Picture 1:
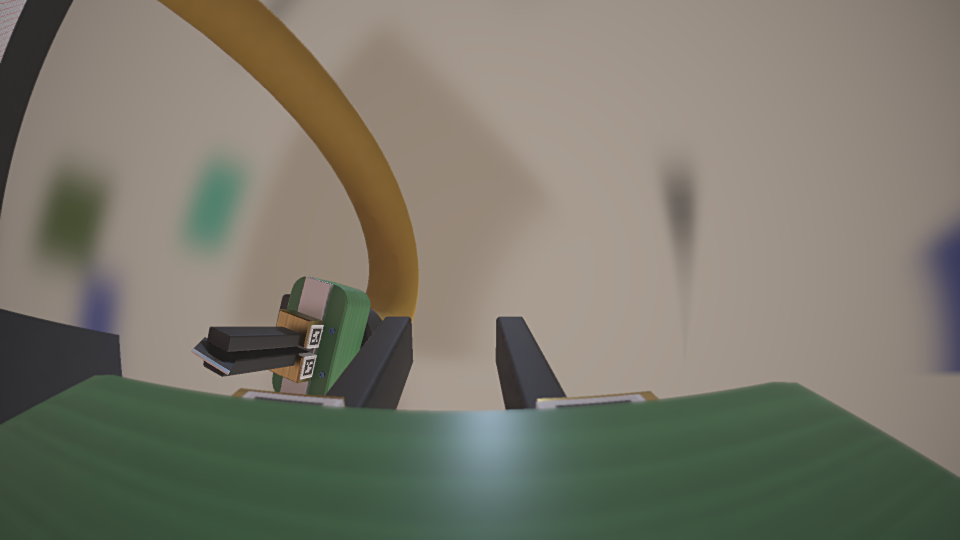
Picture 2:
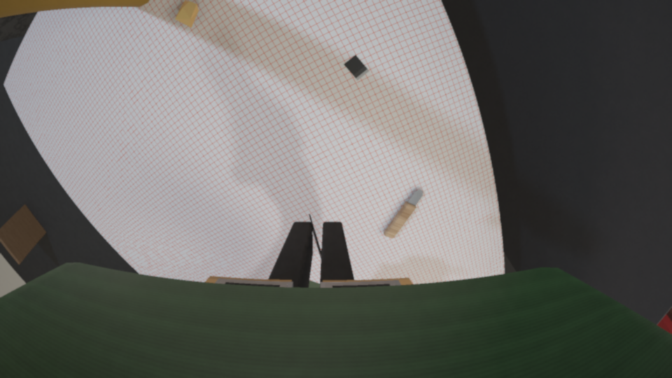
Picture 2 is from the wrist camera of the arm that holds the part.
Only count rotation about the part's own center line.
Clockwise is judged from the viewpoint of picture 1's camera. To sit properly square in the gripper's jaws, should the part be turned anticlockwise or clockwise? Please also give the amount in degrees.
16° anticlockwise
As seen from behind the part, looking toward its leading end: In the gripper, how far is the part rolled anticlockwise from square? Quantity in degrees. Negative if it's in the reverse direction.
16
